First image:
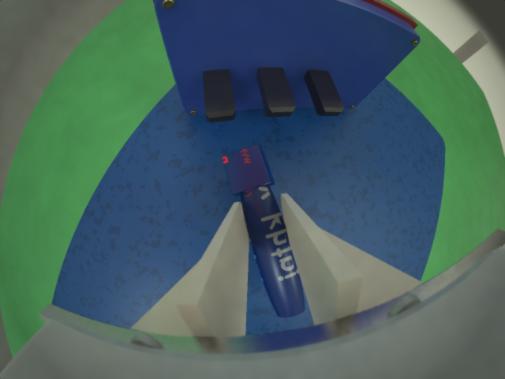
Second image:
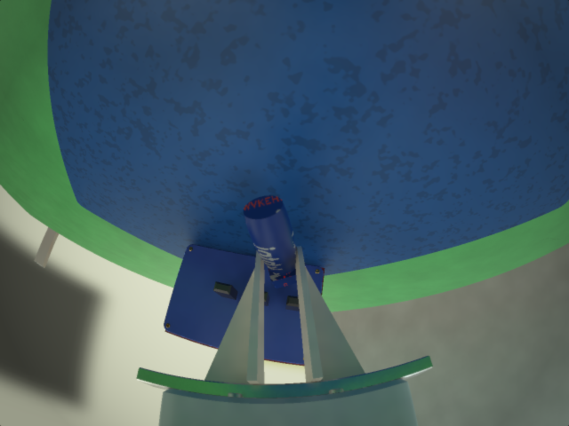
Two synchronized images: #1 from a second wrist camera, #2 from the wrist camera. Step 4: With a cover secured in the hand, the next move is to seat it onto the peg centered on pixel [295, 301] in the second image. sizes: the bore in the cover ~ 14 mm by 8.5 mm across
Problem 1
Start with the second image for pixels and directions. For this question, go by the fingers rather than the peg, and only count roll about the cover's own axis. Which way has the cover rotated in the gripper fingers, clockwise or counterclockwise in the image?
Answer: Counterclockwise
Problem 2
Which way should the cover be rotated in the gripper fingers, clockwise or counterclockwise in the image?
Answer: Clockwise
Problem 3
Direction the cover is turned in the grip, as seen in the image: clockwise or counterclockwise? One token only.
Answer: counterclockwise
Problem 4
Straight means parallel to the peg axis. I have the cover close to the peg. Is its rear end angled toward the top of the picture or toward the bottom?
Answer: Top
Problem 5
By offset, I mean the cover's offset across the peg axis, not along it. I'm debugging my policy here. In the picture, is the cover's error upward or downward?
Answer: Upward
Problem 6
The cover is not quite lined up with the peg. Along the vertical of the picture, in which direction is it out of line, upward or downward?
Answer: Upward
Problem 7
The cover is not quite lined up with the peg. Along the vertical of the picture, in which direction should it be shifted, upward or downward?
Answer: Downward
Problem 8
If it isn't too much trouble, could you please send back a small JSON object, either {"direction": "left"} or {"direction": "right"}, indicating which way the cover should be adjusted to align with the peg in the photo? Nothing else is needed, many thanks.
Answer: {"direction": "right"}
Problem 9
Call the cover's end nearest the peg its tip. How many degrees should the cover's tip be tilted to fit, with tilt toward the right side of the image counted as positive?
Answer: -7°
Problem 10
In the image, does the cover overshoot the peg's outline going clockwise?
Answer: No.
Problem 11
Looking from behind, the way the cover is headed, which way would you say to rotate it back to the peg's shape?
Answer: Clockwise.
